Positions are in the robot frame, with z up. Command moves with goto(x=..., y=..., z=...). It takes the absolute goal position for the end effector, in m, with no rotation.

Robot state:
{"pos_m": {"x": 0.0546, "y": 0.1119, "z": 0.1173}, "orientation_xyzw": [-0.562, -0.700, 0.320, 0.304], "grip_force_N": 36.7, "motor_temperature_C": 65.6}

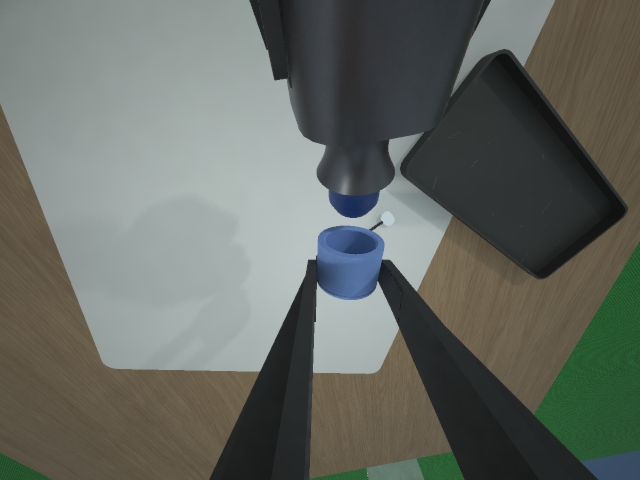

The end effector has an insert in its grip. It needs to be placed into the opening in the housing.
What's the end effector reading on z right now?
0.1173

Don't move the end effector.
goto(x=0.0546, y=0.1119, z=0.1173)

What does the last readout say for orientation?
[-0.562, -0.700, 0.320, 0.304]
